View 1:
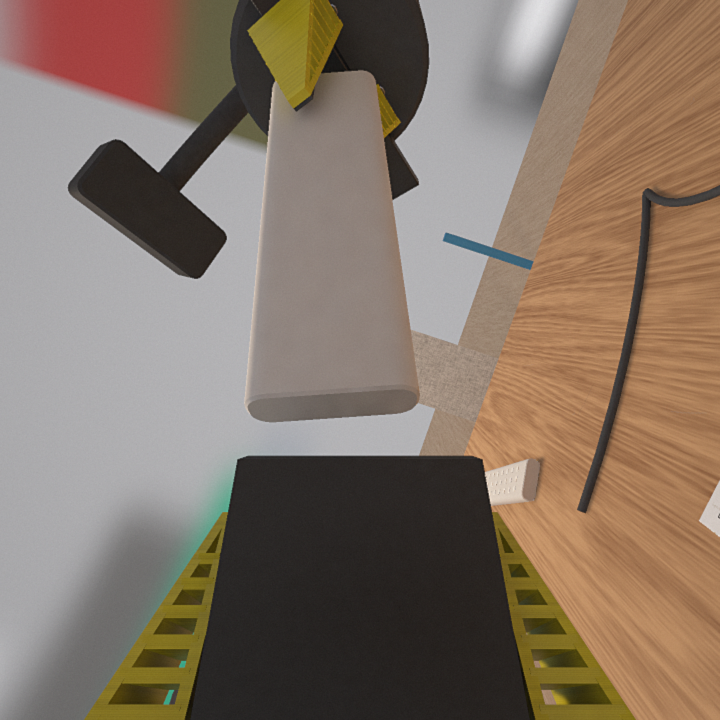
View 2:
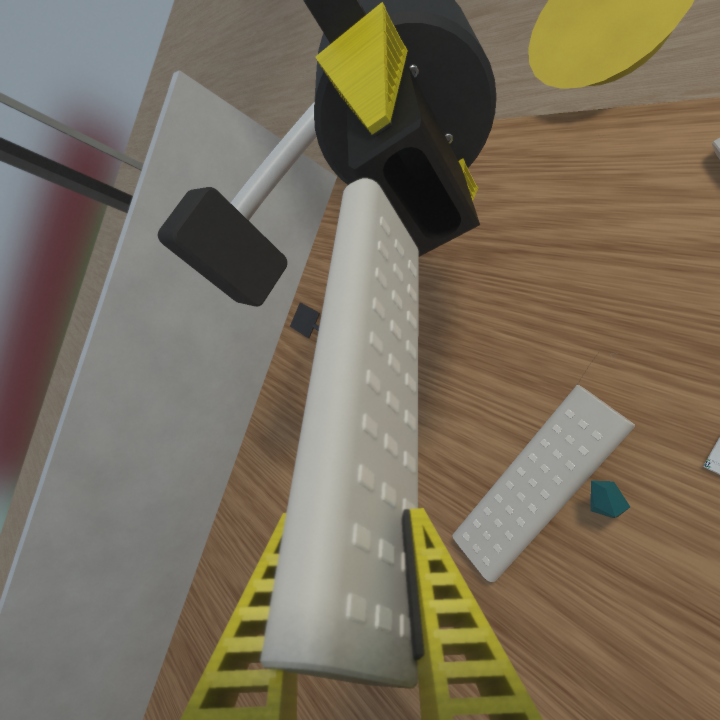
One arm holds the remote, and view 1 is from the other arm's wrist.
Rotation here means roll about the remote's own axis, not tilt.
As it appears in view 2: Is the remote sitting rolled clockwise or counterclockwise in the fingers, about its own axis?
counterclockwise

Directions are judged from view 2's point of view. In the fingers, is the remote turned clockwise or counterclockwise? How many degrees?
31° counterclockwise

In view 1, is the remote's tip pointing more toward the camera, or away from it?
toward

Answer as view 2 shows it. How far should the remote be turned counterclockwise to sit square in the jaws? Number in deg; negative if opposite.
-31
